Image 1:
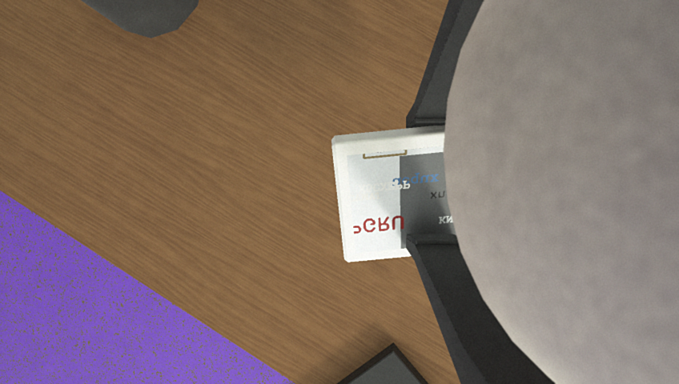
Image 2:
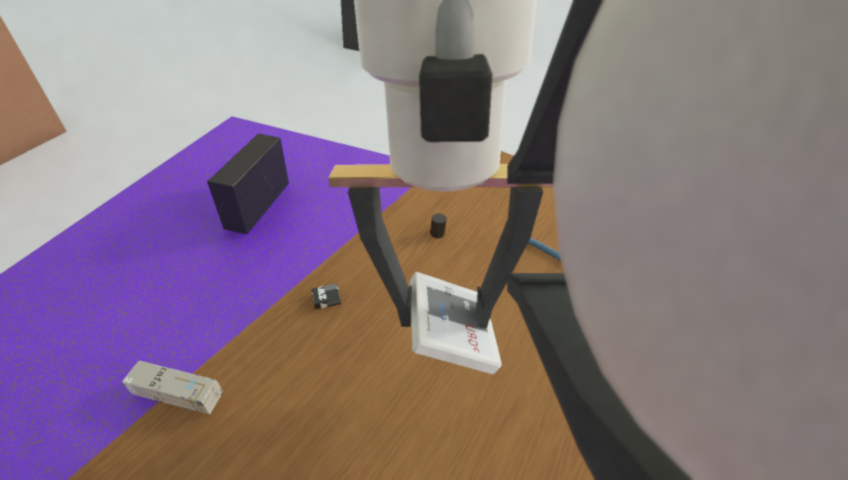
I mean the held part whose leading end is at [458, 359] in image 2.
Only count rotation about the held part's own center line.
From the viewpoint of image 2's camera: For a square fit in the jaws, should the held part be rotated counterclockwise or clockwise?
counterclockwise
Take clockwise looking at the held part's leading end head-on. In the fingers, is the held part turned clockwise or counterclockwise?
clockwise
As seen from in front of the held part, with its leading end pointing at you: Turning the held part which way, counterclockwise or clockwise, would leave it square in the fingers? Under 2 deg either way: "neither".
counterclockwise
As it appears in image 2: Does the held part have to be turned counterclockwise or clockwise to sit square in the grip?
counterclockwise
